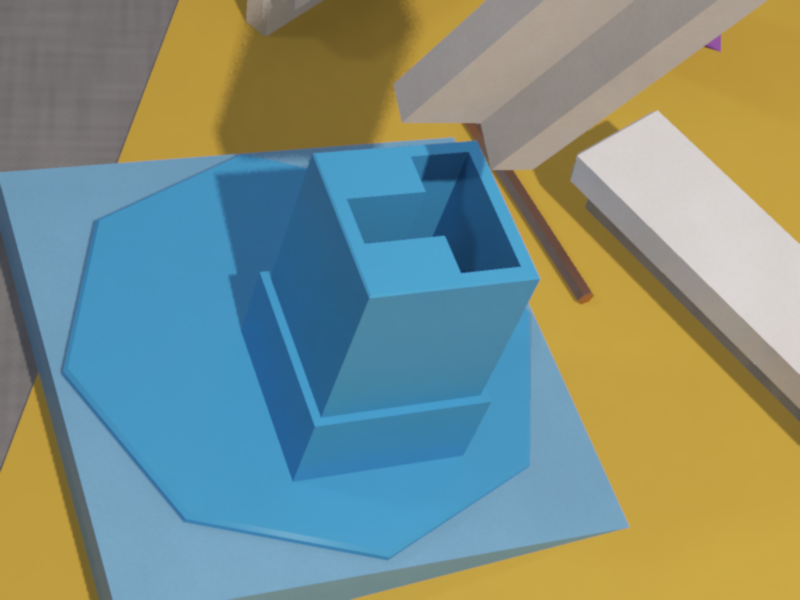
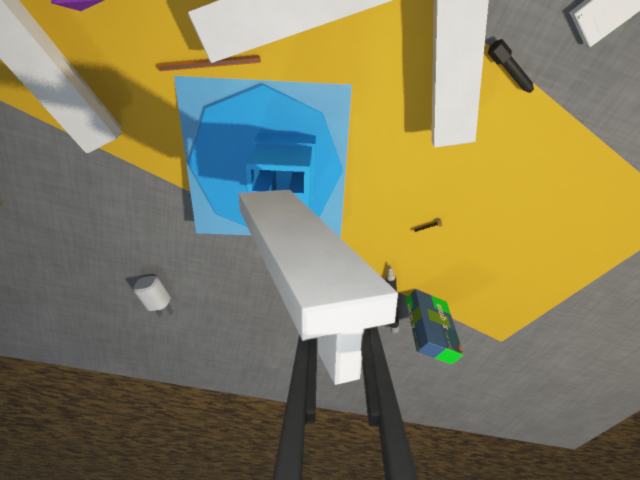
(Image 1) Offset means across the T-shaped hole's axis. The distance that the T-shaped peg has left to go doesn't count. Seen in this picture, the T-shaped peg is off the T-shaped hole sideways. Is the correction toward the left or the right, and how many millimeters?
Toward the right, 2.7 mm

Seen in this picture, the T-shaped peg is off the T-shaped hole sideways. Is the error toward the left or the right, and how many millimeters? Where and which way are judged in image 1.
Toward the left, 2.7 mm

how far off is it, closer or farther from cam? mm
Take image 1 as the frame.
farther, 3.0 mm

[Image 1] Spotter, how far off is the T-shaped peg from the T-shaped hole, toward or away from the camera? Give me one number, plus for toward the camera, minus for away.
-3.0 mm

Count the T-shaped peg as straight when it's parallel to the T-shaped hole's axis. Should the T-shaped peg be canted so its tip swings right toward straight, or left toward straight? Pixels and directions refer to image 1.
Right

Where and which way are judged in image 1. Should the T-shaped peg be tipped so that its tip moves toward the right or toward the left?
Its tip should move toward the right.

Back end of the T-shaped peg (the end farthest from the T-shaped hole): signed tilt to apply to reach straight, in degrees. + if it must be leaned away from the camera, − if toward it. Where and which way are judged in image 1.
11°

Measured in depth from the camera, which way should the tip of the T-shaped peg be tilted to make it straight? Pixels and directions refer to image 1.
Toward the camera

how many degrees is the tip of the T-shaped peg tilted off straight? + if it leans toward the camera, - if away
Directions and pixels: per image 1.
-11°
